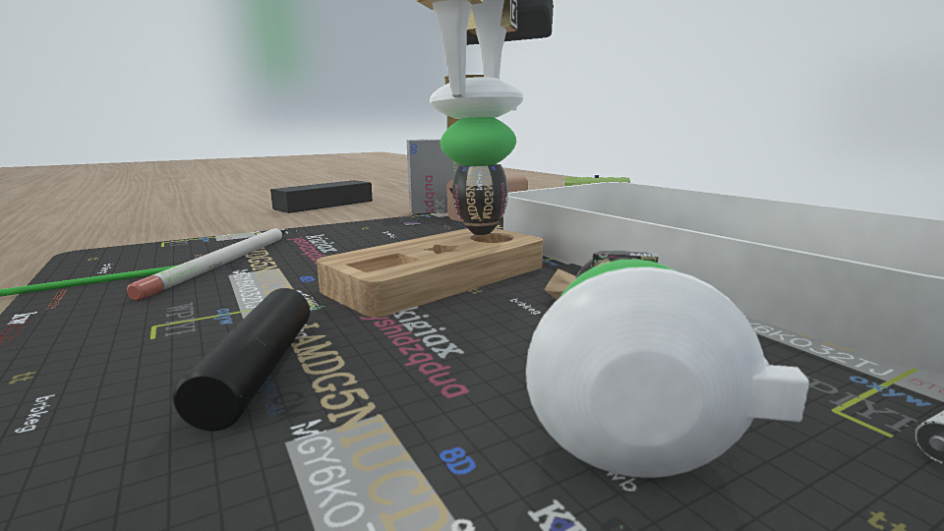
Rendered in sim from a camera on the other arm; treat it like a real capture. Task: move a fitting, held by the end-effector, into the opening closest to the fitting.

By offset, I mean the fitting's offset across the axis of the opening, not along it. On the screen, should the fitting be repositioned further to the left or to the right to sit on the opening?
It should be repositioned further to the right.
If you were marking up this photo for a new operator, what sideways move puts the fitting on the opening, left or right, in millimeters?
Right, 6 mm
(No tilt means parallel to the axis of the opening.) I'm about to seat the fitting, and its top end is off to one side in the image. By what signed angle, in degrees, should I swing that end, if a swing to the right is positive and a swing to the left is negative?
2°
